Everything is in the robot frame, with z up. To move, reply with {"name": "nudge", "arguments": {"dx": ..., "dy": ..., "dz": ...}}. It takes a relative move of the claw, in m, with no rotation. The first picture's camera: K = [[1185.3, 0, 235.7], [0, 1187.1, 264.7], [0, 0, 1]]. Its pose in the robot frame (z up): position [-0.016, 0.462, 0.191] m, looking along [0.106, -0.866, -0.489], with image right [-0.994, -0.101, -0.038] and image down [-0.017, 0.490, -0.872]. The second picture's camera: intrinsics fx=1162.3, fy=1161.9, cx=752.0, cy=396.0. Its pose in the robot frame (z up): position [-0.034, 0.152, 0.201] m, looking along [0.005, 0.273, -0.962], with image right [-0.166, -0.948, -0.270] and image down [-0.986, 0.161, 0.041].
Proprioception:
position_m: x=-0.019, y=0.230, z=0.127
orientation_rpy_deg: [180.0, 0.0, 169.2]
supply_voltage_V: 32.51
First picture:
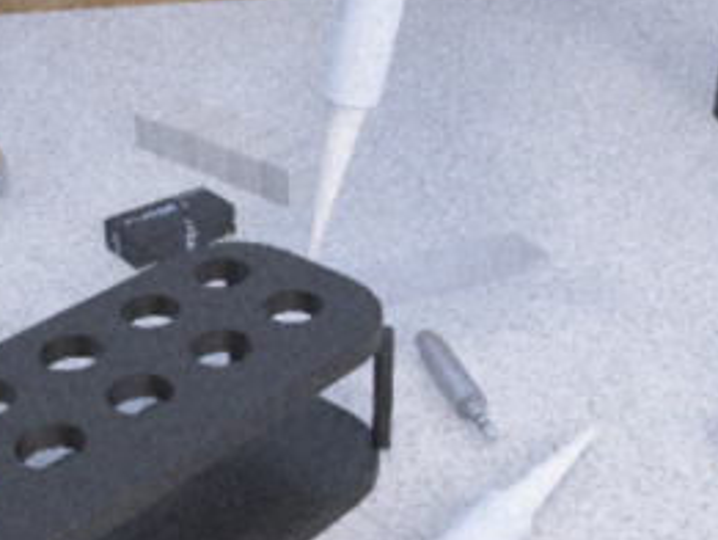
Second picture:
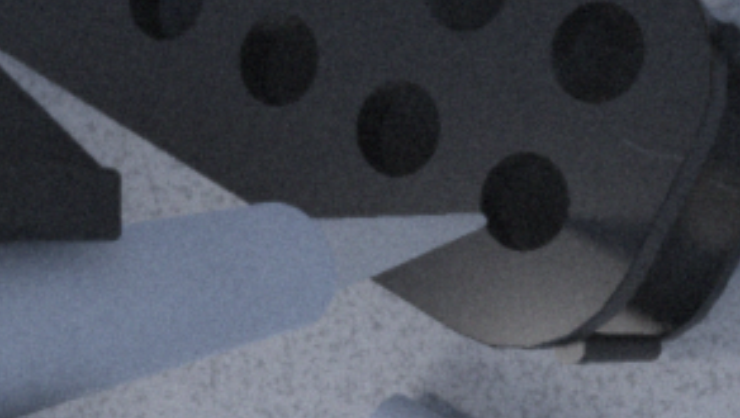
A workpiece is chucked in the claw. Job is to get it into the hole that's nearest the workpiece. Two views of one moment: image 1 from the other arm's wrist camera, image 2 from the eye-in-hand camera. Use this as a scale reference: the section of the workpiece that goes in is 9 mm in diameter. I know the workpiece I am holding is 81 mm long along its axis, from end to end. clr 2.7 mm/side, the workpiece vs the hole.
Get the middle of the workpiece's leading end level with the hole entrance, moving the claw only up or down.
{"name": "nudge", "arguments": {"dx": 0.000, "dy": 0.000, "dz": -0.013}}
